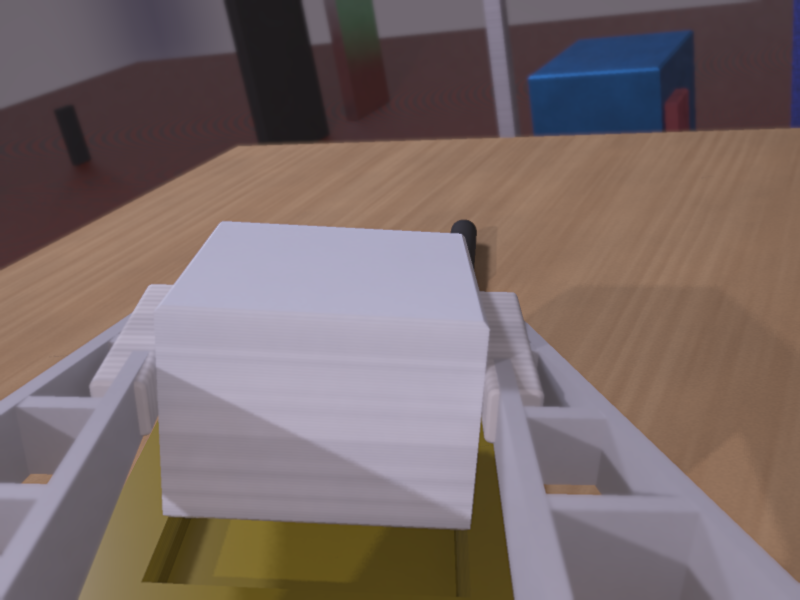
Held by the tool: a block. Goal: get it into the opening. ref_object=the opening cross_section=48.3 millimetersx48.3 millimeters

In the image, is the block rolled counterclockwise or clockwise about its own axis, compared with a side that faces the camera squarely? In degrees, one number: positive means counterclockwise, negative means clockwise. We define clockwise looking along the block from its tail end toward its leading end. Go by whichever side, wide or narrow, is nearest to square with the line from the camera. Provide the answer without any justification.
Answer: -3
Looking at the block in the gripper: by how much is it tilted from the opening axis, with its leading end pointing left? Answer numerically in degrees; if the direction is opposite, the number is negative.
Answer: +2
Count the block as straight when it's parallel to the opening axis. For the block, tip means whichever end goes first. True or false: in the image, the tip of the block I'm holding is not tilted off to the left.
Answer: False
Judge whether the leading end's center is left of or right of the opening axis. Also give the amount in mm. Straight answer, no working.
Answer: right, 0.8 mm
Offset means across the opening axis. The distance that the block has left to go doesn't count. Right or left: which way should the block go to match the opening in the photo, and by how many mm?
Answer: Left, 0.8 mm
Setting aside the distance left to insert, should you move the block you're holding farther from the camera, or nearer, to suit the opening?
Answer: Farther
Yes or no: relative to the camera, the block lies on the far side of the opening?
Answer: No
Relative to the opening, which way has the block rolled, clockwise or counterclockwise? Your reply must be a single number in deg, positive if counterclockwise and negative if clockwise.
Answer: +2
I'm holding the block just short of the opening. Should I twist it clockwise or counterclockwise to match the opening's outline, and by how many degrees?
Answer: Clockwise, 2 degrees.
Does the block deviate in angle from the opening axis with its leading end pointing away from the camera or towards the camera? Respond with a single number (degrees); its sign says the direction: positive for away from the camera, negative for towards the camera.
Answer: -5
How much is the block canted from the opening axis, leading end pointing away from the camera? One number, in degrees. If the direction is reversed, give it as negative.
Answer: -5
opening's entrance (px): (324, 486)
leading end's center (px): (328, 448)
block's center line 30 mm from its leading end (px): (333, 289)
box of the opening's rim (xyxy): [156, 409, 459, 588]
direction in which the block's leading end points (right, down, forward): [-0.06, 0.94, 0.34]
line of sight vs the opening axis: 52°
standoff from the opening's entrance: 9.8 mm
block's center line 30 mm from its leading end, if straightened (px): (327, 295)
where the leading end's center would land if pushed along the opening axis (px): (328, 493)
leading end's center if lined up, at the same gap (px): (323, 442)
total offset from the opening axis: 2.3 mm
